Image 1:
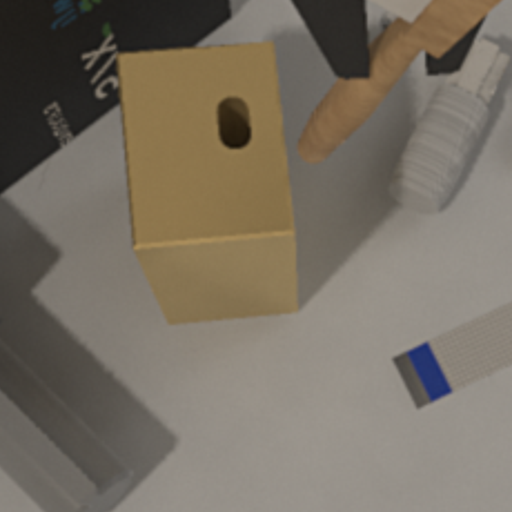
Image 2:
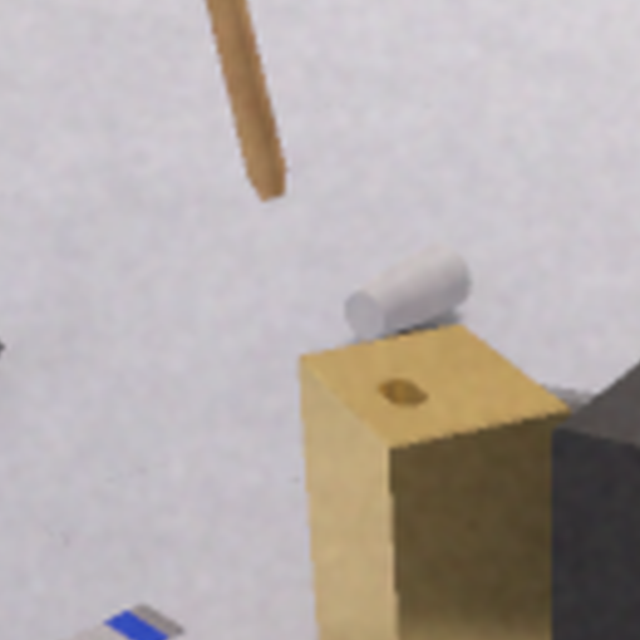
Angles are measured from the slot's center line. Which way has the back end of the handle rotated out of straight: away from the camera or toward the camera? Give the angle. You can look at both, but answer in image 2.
Away from the camera, 13°

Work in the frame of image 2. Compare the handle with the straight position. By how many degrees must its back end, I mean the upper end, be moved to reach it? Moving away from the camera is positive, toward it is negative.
-13°

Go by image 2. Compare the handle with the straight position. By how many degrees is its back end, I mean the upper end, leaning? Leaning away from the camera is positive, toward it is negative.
+13°

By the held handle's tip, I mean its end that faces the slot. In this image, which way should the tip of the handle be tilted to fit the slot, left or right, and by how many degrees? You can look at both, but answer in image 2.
Left, 11 degrees

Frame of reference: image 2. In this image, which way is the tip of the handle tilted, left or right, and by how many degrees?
Right, 11 degrees

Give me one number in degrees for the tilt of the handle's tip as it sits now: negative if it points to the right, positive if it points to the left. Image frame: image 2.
-11°

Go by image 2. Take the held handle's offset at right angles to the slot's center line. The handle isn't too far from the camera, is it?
Yes, it is.

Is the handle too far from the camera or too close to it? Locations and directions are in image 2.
Too far from the camera, by 12.2 mm.

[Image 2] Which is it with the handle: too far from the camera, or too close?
Too far from the camera, 12.2 mm.

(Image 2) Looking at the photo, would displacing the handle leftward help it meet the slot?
No

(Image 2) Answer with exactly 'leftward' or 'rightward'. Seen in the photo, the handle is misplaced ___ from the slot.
leftward
